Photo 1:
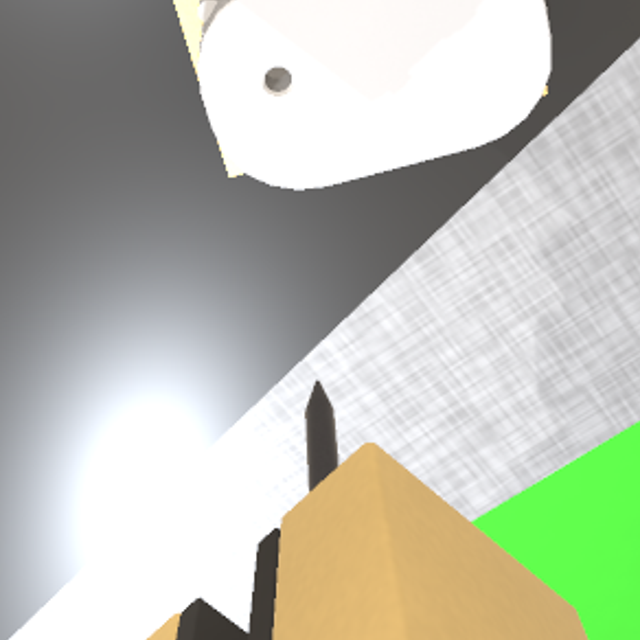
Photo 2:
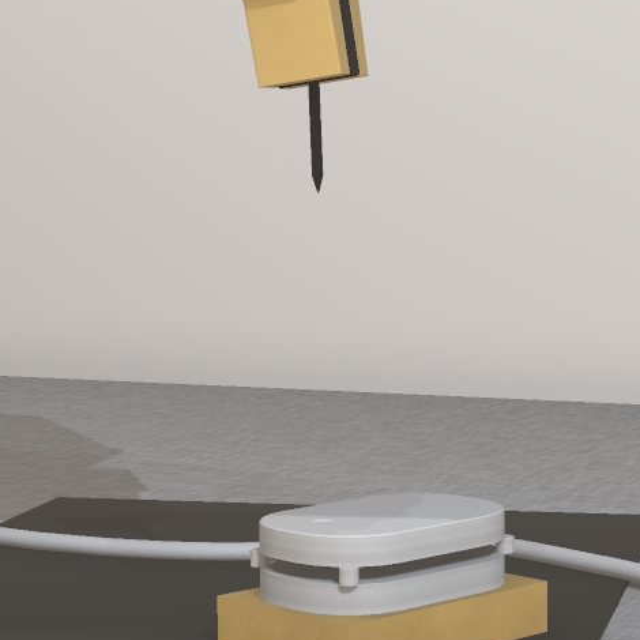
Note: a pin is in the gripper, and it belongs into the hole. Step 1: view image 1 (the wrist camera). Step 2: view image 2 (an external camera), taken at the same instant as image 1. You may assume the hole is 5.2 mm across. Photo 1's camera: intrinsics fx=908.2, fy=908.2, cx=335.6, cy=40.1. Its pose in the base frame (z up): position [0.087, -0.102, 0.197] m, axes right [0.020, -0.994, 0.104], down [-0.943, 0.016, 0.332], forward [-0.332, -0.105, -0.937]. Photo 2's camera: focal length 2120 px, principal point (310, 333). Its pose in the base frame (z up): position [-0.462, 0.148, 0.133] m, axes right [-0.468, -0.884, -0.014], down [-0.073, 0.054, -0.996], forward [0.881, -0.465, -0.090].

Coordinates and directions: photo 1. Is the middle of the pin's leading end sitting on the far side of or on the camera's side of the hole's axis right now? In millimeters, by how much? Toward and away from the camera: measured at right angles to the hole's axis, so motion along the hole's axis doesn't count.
Camera's side, 0.6 mm
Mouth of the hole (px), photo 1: (278, 80)
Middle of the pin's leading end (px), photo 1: (317, 381)
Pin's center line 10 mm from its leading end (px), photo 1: (322, 455)
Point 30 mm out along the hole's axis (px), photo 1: (286, 149)
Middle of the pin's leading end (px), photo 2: (318, 192)
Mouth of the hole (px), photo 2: (322, 521)
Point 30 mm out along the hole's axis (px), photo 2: (321, 407)
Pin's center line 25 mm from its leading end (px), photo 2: (314, 95)
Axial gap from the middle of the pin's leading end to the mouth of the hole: 85.7 mm
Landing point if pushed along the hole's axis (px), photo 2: (322, 520)
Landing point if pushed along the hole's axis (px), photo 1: (279, 77)
